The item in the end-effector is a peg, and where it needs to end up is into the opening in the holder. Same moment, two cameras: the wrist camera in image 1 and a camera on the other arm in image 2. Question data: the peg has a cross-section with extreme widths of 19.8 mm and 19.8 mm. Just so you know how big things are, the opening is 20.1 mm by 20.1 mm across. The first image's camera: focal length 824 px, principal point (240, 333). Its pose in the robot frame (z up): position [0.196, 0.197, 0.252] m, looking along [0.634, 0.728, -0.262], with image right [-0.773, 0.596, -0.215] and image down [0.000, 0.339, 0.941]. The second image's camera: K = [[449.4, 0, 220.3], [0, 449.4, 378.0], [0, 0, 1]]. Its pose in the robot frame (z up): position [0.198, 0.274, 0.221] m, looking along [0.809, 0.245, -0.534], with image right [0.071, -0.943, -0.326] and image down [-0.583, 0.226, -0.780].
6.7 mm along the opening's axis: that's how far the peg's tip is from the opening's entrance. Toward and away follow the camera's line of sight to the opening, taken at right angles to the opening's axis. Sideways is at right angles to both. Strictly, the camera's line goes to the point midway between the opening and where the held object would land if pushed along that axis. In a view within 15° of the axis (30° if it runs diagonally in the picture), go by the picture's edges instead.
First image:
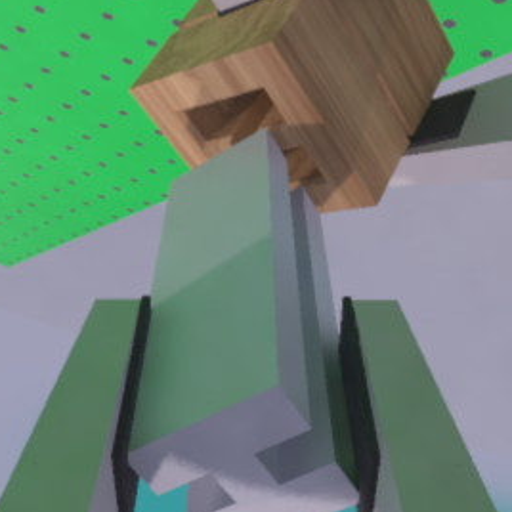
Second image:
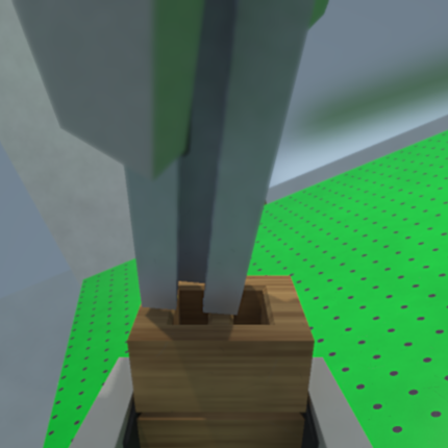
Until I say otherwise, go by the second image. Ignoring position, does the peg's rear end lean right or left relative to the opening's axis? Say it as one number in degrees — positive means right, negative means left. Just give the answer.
4

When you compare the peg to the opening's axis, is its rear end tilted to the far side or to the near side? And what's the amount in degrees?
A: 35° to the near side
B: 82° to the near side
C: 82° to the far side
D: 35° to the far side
A

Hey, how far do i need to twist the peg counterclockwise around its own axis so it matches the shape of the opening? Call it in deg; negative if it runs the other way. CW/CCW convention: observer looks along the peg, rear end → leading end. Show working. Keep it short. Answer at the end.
Across its leading end, its midline runs from (146, 267) to (237, 275)
Matched to the opening, that would run from (146, 267) to (237, 275)
So it's rolled about 0°
So: 0

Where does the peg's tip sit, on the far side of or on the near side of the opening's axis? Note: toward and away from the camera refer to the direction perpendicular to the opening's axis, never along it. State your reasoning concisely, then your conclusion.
The second image: leading end at (192, 271), opening at (220, 303)
The first image: leading end at (246, 198), opening at (250, 147)
Let g be the gap along the axis, d the offset away from the second image's camera, and s the offset to the right in the second image
s ≈ -6.0 mm
In the second image it looks 6.8 mm out along the axis: 0.92 g + 0.39 d + 0.01 s = 6.8
In the first image it looks 4.4 mm across the axis (right is positive): -0.49 d - 0.87 s = 4.4
Solving: g = 6.7 mm, d = 1.7 mm
So: far side

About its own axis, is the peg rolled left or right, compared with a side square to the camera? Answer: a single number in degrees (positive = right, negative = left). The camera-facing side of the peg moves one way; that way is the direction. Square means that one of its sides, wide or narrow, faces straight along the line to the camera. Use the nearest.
-1

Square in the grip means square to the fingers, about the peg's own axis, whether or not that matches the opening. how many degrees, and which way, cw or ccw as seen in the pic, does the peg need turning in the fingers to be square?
31° cw

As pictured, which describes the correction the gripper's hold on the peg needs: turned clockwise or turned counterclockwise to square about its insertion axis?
It needs to be turned clockwise.

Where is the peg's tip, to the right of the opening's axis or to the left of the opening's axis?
left

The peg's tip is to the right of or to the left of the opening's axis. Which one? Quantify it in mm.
left, 6.0 mm
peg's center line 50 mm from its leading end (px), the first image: (245, 368)
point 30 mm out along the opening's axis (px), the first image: (171, 271)
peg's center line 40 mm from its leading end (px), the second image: (203, 91)
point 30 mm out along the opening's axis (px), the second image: (220, 152)
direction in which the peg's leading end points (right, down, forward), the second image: [-0.10, 0.39, 0.92]
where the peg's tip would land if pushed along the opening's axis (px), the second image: (193, 300)
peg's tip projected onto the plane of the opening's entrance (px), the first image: (262, 173)
